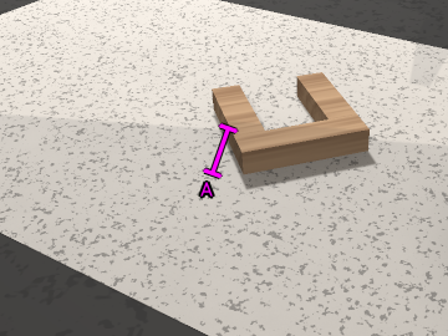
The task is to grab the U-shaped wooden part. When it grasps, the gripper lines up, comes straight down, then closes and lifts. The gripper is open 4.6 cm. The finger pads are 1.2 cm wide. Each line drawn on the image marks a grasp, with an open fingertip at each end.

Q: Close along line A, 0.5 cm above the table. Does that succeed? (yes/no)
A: no
